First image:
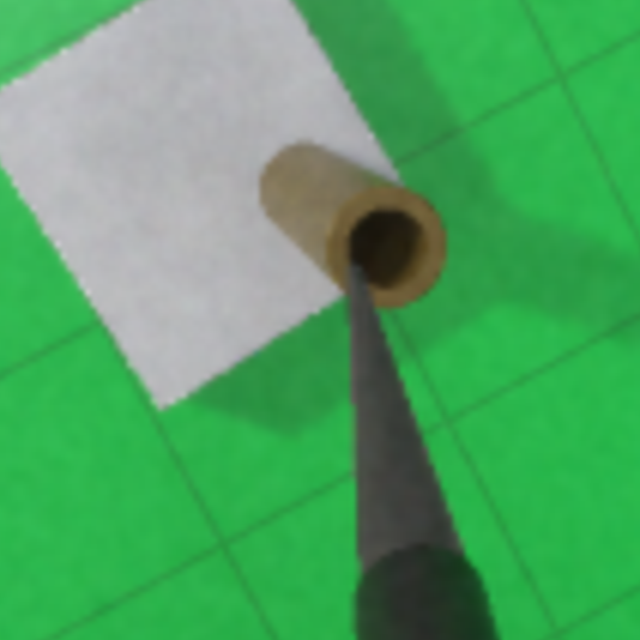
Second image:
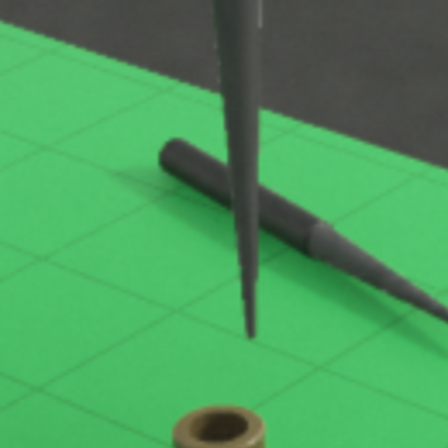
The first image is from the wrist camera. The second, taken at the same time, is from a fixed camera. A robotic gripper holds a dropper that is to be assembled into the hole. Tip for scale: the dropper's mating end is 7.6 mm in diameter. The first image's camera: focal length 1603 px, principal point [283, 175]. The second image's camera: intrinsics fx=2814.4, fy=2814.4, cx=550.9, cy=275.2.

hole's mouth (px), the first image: [387, 248]
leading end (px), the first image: [354, 271]
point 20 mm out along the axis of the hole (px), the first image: [430, 279]
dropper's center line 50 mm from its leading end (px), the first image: [410, 556]
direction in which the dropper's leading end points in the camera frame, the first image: [-0.03, -0.32, 0.95]
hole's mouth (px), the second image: [218, 426]
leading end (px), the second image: [251, 337]
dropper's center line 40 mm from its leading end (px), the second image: [238, 54]
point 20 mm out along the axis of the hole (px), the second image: [209, 302]
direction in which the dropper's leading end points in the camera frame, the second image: [0.02, 0.97, 0.24]
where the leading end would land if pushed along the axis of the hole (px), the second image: [256, 416]
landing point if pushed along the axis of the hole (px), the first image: [332, 251]
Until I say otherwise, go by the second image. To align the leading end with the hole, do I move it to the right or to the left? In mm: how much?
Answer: left, 5 mm
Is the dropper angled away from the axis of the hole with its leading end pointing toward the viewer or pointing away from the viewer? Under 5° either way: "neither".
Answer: toward
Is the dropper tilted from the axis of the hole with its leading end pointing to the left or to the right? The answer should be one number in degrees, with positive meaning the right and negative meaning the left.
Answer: -1
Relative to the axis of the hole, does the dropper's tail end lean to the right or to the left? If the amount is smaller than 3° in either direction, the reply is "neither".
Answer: neither
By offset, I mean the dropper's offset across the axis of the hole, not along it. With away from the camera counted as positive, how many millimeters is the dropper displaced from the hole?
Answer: 2 mm
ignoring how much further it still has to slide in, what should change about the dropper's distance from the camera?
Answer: make it closer
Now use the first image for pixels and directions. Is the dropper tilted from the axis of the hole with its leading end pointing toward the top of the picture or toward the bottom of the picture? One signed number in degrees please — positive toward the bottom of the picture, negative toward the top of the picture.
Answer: -13
